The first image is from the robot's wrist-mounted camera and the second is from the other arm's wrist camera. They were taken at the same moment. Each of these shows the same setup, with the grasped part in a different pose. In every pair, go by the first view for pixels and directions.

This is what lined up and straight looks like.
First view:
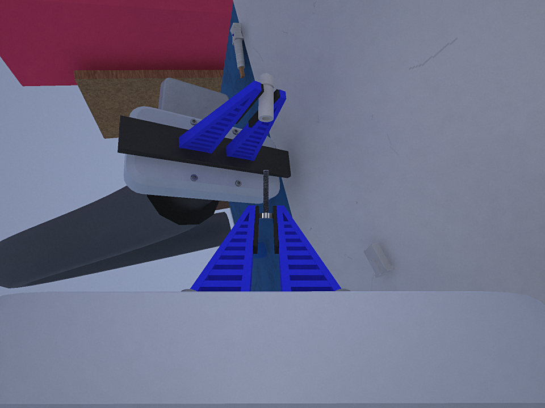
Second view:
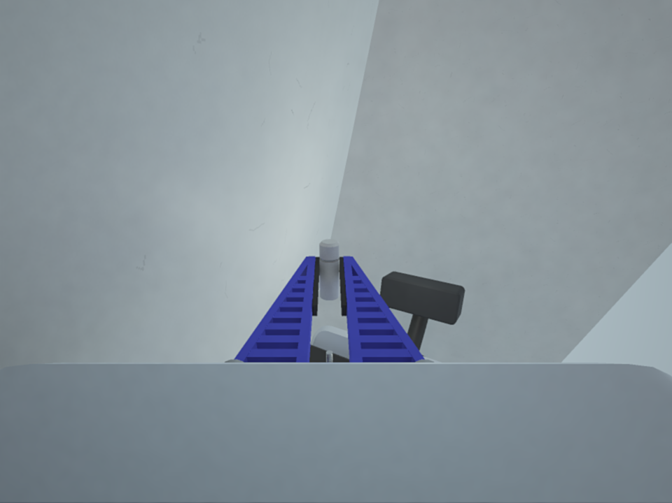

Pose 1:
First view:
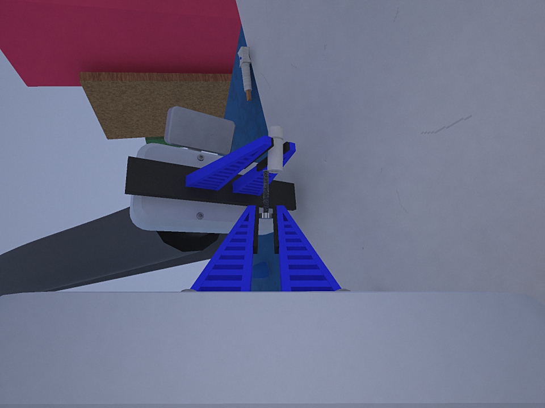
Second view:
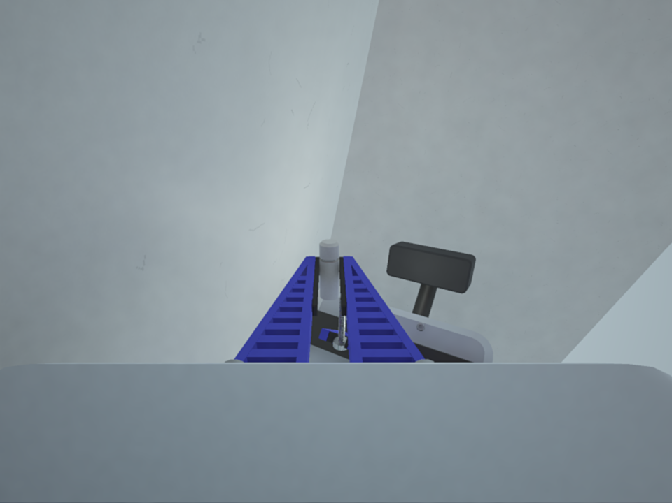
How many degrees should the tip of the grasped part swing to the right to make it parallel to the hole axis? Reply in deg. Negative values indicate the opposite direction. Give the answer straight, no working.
1
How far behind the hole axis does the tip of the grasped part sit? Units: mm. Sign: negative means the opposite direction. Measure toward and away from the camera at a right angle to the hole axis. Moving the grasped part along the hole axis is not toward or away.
-3.3
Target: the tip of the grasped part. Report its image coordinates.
[265, 170]
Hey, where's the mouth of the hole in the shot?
[275, 171]
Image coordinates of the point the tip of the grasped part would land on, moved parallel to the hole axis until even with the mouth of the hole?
[266, 169]

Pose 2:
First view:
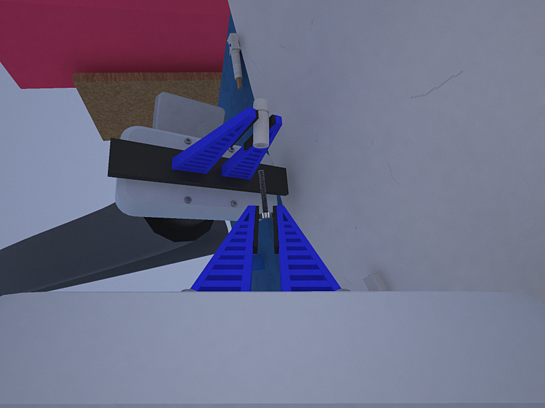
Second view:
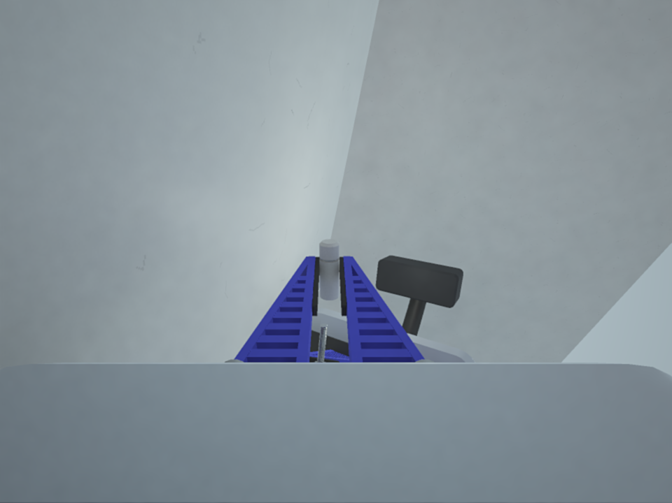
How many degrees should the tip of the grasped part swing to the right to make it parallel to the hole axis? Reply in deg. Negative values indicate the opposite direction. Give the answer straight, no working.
6
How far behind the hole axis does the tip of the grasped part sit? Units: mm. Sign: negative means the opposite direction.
4.2
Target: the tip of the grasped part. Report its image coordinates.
[261, 170]
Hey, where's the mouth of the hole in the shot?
[261, 145]
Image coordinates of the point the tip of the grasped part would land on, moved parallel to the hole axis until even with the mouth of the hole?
[261, 148]

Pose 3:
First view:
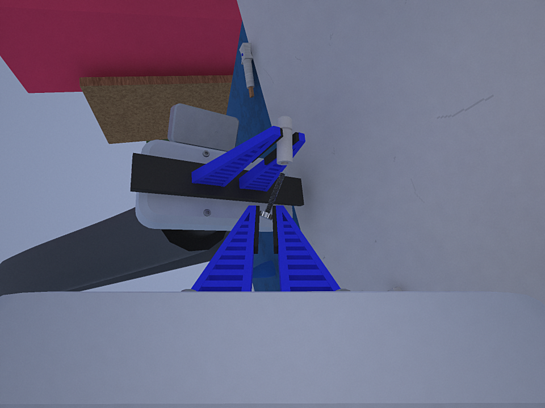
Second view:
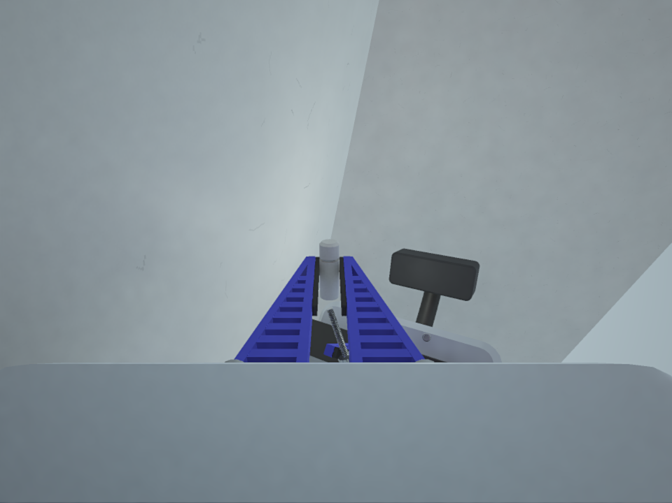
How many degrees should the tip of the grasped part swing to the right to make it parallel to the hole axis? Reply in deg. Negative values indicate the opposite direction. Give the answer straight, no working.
-21
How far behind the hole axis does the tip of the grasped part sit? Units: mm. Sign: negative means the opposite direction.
1.4
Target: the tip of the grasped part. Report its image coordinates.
[282, 173]
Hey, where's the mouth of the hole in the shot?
[284, 163]
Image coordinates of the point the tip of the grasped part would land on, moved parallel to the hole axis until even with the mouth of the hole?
[282, 163]
